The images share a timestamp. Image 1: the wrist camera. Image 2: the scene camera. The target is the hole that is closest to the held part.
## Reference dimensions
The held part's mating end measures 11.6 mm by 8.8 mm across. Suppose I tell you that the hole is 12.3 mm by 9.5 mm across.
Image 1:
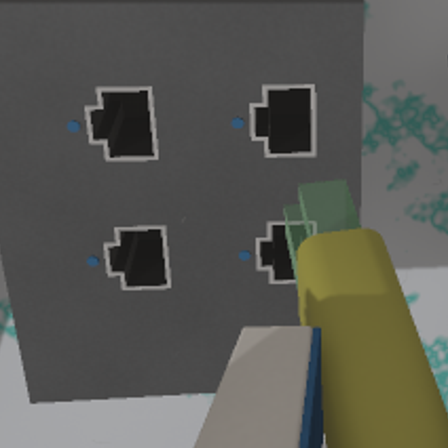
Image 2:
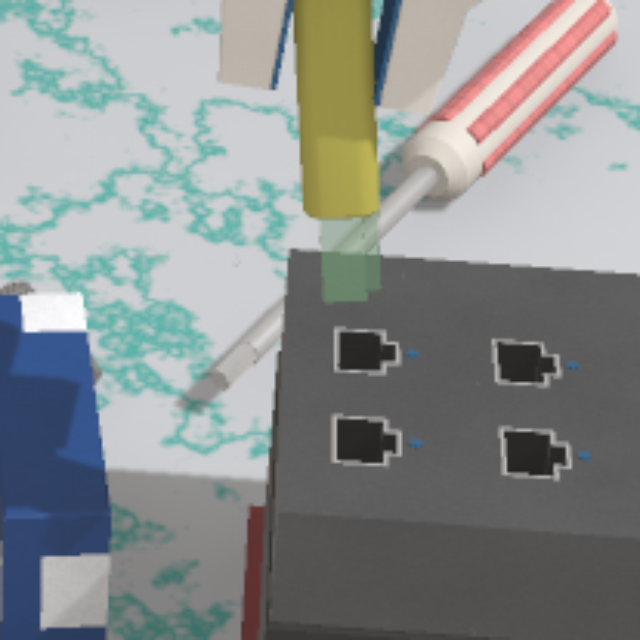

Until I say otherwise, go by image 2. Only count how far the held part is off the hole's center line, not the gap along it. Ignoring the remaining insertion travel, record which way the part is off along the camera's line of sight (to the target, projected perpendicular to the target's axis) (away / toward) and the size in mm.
Away, 1.6 mm

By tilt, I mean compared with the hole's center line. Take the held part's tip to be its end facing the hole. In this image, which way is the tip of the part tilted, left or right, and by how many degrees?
Right, 7 degrees

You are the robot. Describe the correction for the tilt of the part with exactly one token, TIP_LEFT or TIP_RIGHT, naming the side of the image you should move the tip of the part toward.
TIP_LEFT

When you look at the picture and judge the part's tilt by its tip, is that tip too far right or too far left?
The tip is too far right.

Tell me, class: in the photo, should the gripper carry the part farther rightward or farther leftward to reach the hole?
It should carry it farther rightward.

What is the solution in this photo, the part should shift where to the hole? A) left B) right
B

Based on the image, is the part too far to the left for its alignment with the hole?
Yes
